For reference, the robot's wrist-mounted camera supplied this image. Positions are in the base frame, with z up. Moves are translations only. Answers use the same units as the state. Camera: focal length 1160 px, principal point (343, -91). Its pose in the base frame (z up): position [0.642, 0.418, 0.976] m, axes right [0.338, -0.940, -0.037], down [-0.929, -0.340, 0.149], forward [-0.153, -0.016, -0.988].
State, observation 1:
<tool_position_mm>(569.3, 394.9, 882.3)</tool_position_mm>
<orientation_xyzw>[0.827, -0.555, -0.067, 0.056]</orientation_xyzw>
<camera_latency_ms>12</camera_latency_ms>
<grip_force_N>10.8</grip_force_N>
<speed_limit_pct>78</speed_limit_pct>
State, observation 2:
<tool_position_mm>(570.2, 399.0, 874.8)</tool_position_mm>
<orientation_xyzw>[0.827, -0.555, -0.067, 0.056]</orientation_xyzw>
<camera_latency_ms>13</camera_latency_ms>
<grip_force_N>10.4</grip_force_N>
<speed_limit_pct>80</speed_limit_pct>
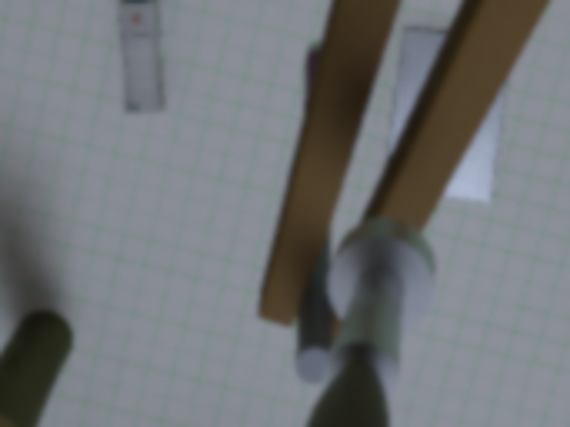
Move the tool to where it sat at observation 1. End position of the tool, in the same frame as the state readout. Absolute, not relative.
(569.3, 394.9, 882.3)

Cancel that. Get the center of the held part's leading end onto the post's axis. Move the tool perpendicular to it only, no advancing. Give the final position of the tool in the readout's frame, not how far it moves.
(549.7, 403.2, 875.0)

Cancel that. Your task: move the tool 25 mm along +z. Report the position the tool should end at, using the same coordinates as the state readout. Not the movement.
(570.2, 399.0, 899.8)
